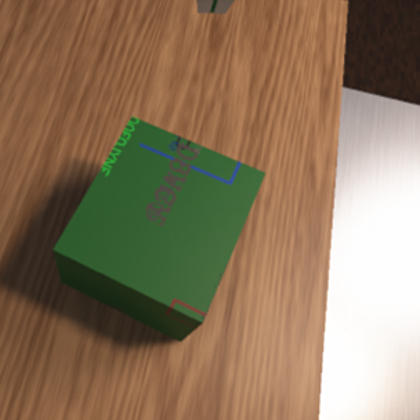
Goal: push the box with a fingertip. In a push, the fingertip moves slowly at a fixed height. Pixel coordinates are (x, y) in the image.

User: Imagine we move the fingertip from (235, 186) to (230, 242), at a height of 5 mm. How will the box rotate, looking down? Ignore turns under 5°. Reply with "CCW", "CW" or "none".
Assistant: CW
